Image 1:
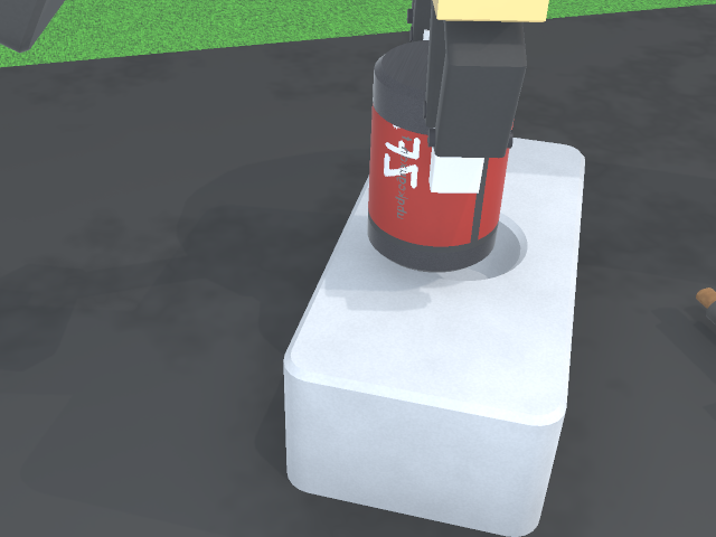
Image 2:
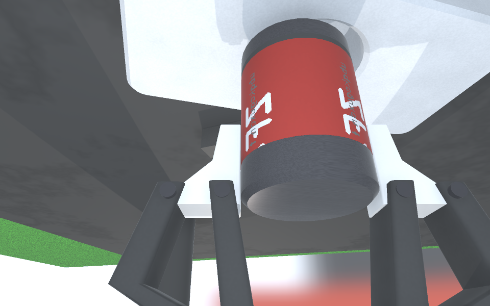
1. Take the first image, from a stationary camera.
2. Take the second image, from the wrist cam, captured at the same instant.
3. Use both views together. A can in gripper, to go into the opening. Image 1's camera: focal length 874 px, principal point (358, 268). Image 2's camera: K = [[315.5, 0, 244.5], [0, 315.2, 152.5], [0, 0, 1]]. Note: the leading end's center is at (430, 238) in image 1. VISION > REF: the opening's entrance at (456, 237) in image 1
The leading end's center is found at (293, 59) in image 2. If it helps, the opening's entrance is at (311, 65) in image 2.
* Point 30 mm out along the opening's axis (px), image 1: (465, 158)
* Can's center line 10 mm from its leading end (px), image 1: (433, 211)
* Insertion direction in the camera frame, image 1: [-0.03, 0.80, 0.60]
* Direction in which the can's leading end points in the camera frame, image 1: [-0.03, 0.80, 0.60]
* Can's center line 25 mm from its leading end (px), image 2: (299, 112)
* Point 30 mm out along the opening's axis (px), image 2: (319, 125)
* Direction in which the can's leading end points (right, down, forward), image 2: [0.00, -0.88, 0.48]
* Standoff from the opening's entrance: 6 mm
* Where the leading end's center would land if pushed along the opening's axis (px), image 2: (292, 48)
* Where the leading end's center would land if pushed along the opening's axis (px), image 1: (429, 253)

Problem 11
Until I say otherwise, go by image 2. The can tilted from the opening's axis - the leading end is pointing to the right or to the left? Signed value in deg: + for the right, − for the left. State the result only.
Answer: 0

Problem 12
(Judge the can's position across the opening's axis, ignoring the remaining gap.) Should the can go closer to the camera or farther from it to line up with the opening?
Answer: Farther

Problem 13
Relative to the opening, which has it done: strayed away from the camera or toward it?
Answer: toward
